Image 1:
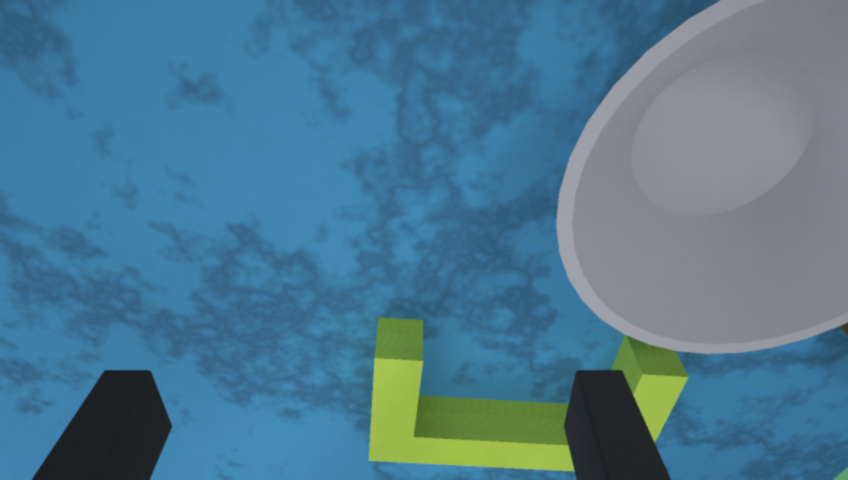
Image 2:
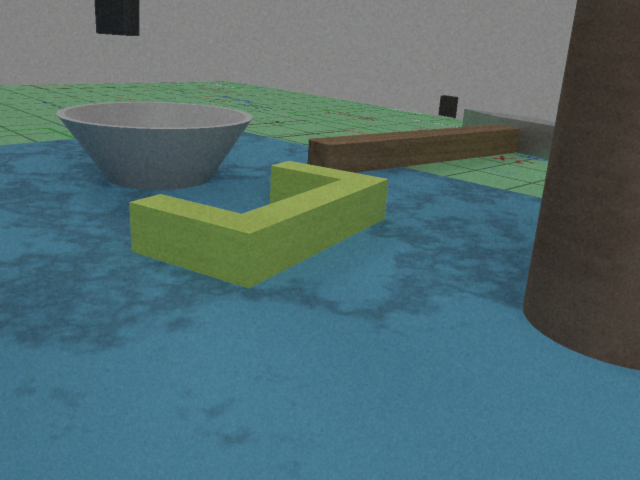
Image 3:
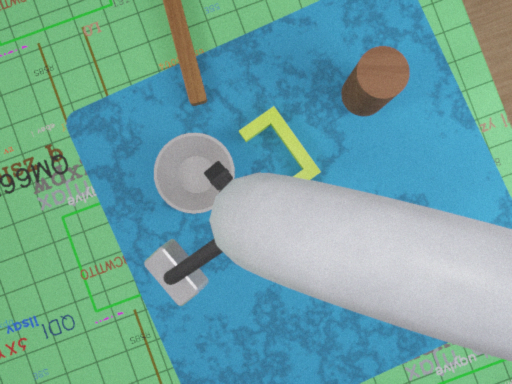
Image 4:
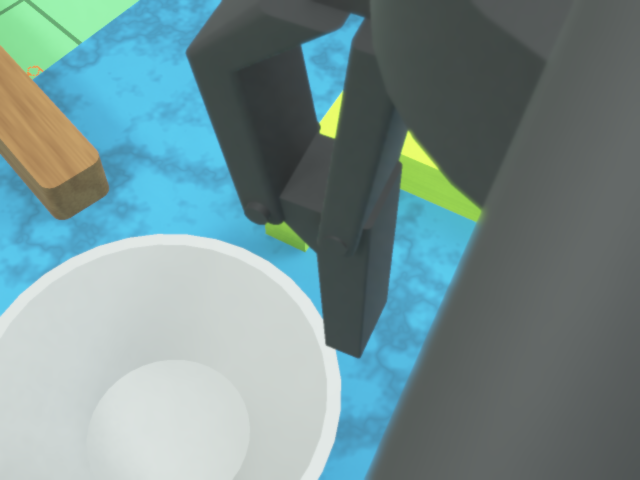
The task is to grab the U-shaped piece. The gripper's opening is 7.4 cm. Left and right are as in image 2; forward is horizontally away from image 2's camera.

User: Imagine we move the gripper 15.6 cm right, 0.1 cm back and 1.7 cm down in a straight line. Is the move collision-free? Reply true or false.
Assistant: true
